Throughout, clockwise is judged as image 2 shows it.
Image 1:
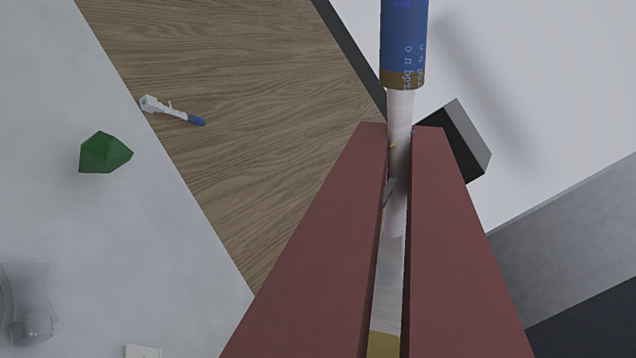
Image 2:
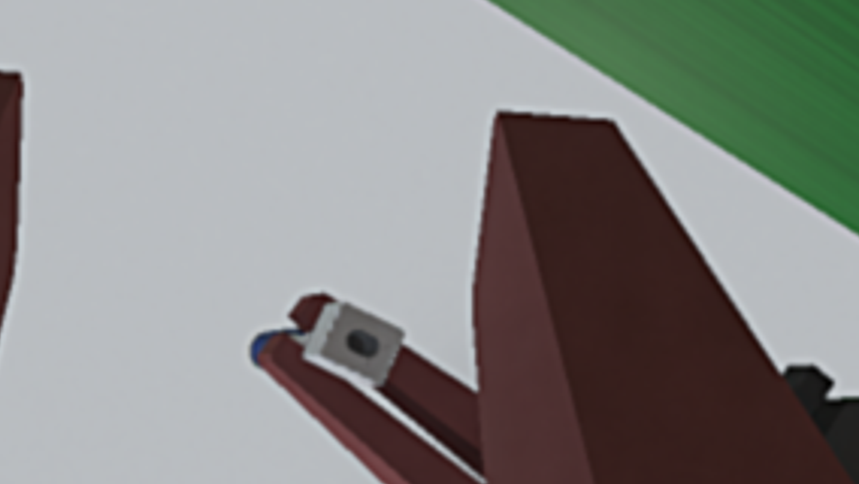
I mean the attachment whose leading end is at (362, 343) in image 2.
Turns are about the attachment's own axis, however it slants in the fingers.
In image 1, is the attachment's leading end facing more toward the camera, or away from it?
Away

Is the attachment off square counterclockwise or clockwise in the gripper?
Counterclockwise

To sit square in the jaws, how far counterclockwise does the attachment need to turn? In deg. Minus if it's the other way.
-12.2
